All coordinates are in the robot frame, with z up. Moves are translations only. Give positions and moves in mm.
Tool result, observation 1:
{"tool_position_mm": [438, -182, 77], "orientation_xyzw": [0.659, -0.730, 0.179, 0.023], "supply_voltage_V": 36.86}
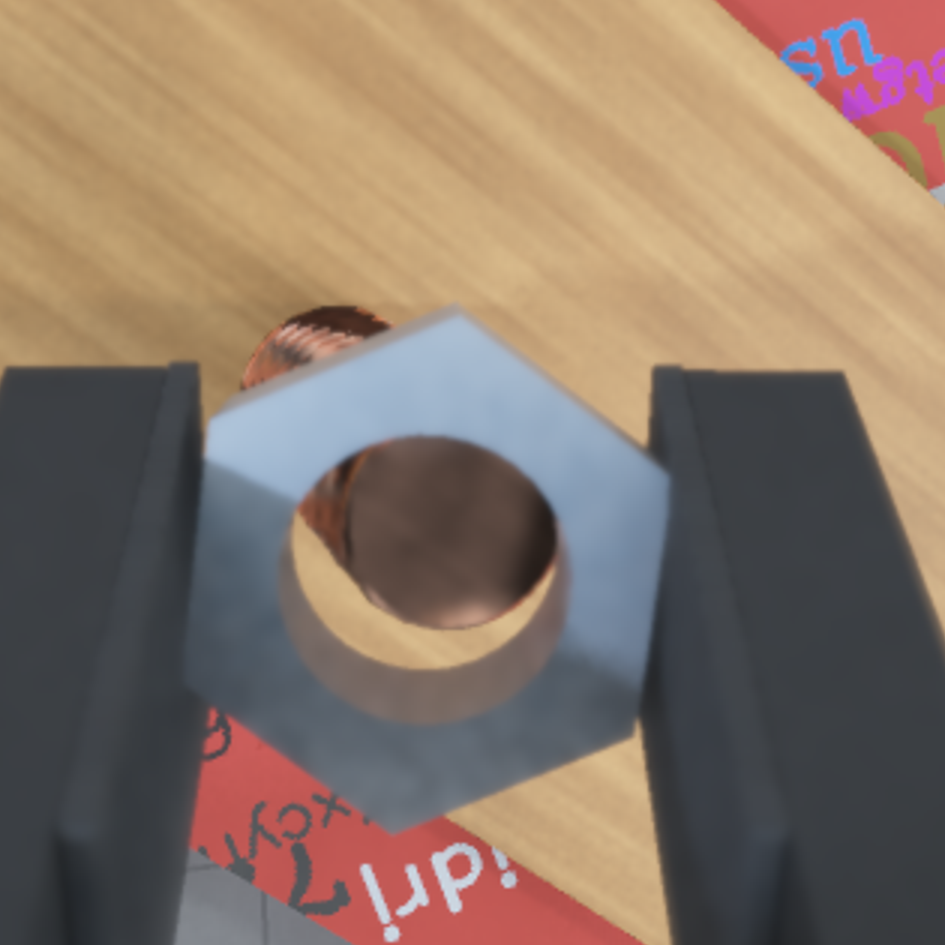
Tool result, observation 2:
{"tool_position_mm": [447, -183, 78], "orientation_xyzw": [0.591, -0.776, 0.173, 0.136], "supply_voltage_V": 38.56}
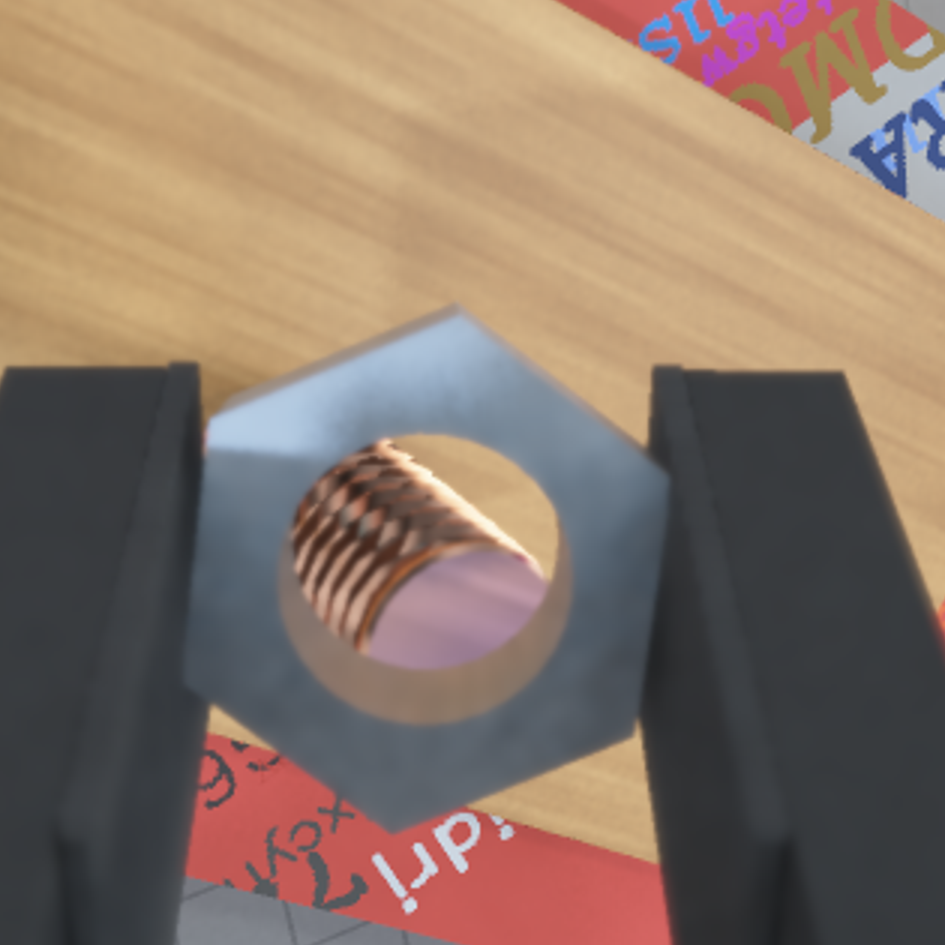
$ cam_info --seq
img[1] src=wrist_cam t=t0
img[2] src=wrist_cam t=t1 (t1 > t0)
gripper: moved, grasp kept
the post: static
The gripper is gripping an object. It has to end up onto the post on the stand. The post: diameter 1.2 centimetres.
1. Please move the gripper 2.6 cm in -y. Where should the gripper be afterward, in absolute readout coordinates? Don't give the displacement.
[447, -209, 78]

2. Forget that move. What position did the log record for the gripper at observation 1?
[438, -182, 77]
